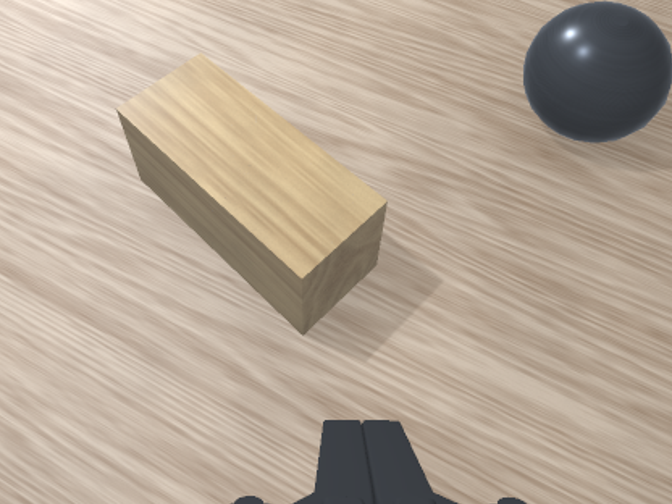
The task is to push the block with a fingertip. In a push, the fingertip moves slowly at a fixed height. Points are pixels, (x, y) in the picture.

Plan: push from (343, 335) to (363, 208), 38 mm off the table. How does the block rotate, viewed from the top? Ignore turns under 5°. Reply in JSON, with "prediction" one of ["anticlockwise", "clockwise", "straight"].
{"prediction": "anticlockwise"}
